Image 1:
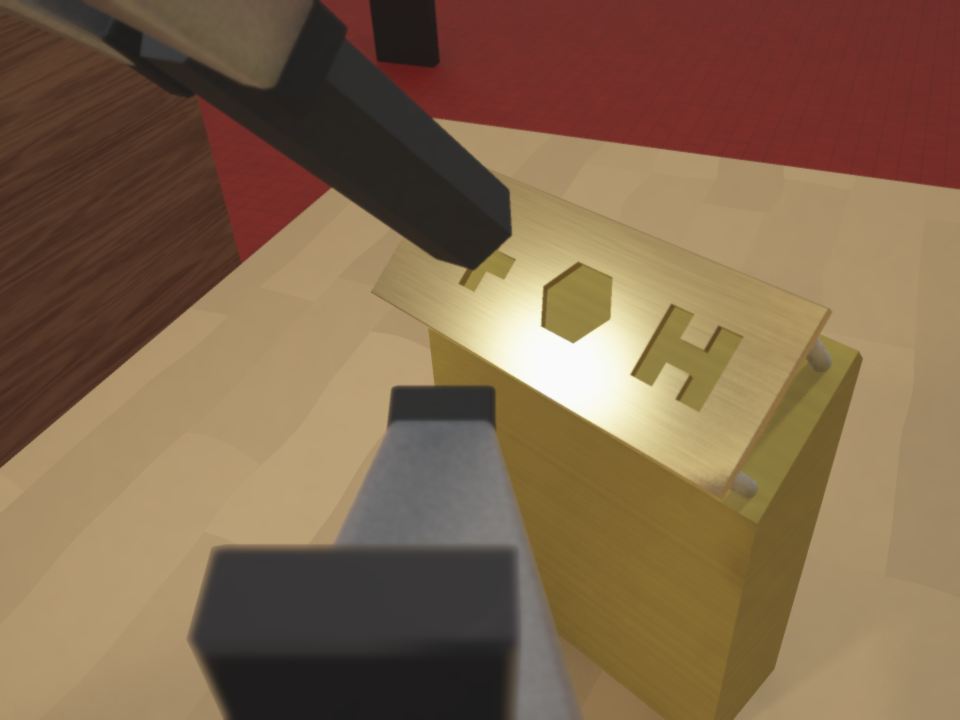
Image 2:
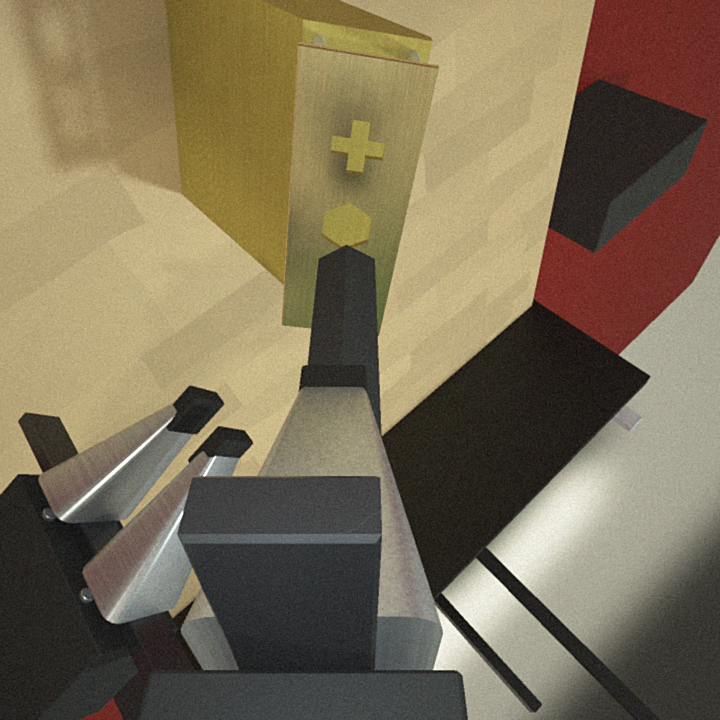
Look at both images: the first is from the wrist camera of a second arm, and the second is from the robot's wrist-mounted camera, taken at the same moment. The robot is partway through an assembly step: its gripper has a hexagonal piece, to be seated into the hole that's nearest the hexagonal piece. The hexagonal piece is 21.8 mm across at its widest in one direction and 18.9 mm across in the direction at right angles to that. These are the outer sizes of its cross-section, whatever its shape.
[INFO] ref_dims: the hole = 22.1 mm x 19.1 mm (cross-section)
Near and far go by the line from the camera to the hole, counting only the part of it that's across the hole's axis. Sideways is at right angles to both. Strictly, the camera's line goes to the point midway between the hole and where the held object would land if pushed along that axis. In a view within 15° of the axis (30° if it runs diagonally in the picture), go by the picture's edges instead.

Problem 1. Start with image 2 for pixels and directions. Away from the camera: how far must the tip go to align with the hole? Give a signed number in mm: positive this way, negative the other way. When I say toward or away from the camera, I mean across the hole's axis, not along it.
6
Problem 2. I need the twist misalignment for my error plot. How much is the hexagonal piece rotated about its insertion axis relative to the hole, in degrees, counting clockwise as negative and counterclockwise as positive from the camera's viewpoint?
8°
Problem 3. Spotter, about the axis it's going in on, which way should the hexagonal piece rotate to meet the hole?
Clockwise
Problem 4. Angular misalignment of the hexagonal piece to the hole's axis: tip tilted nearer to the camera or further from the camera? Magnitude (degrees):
0°
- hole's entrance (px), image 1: [575, 302]
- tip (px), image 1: [472, 224]
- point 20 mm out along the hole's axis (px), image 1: [539, 273]
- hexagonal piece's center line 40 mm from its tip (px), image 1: [355, 131]
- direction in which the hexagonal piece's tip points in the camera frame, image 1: [0.50, 0.28, 0.82]
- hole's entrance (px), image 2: [346, 227]
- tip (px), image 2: [347, 272]
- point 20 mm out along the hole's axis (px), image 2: [345, 254]
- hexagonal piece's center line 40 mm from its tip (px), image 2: [344, 350]
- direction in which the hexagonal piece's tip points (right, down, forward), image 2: [0.00, -0.68, 0.73]
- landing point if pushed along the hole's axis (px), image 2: [348, 213]
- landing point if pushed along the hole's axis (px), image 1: [557, 292]
